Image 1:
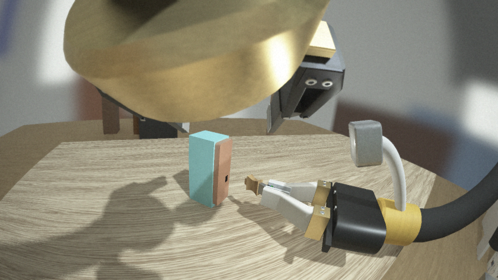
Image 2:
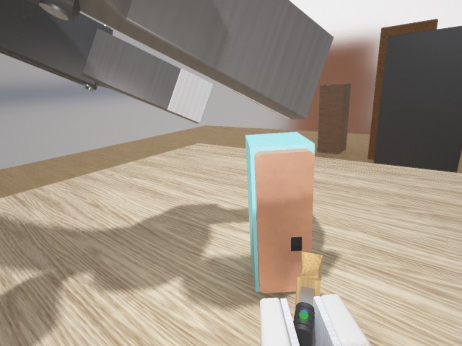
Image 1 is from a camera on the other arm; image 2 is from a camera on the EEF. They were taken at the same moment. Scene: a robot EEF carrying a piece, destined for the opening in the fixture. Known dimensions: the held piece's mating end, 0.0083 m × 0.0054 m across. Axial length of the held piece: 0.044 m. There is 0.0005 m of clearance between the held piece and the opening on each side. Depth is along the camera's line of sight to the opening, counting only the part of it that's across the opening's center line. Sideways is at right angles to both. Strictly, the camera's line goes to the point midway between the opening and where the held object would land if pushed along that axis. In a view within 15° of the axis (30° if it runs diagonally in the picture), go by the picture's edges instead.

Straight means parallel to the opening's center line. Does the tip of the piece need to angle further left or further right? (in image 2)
Further left
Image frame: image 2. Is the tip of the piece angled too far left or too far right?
Too far right
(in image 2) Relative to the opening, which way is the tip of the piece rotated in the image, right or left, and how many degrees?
Right, 18.4 degrees
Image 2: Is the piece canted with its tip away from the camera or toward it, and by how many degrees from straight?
Tip away from the camera, 11.0°
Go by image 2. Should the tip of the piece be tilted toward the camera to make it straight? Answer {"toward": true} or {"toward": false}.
{"toward": true}
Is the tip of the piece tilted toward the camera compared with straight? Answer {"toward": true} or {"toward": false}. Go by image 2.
{"toward": false}
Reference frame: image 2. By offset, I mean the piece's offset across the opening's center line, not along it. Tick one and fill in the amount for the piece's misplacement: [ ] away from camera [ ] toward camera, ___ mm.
Toward camera, 6.3 mm
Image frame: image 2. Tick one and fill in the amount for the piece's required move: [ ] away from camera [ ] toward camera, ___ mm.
Away from camera, 6.3 mm
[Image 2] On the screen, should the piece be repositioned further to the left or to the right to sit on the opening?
It should be repositioned further to the left.
